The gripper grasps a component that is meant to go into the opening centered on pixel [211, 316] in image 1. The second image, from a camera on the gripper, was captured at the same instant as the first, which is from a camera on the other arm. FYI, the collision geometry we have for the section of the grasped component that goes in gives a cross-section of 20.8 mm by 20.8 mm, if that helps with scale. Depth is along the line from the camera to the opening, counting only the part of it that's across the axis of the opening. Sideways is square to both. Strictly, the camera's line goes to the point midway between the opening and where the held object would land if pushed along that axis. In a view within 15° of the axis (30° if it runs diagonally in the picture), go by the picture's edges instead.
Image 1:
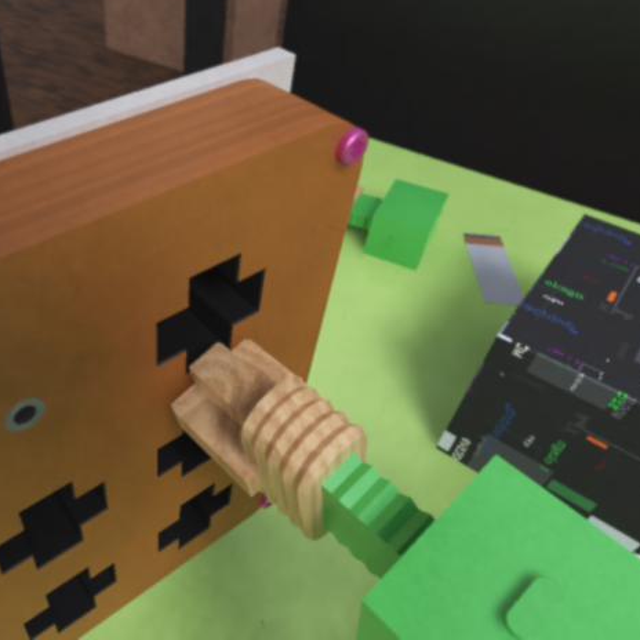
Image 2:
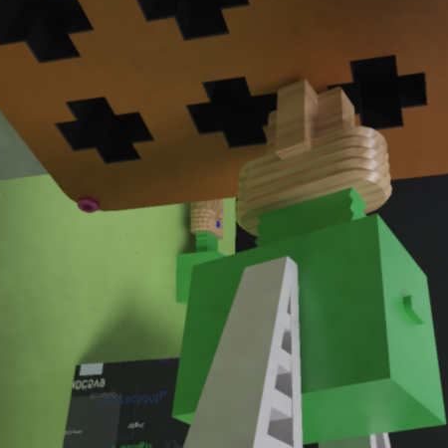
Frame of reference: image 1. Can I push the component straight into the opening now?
No. Tilt the component's back end 3.0 degrees down in the image, pivoting on its tip. Roll it 16.7 degrees clockwise, as seen from its back end. Move the component 8.6 mm up in the image and 15.1 mm towards the camera. Then guide it straight in.
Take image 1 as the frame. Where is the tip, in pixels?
(211, 379)
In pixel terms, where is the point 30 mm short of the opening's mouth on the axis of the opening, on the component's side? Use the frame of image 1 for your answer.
(336, 430)
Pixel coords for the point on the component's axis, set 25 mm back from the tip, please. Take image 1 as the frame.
(307, 465)
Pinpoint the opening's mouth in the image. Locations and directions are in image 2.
(377, 95)
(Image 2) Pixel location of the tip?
(311, 108)
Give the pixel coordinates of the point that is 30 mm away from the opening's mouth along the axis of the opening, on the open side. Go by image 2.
(386, 186)
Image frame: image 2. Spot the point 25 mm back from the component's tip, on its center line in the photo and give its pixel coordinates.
(311, 186)
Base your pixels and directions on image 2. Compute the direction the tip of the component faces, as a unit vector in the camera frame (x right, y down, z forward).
[0.00, -0.78, 0.63]
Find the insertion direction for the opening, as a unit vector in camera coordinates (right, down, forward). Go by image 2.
[0.01, -0.74, 0.67]
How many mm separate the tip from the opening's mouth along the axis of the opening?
0.8 mm
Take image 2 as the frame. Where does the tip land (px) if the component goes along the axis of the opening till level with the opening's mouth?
(311, 106)
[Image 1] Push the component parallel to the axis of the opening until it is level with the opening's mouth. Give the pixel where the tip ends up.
(209, 377)
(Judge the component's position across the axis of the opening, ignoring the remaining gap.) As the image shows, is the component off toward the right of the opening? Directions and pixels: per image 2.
No
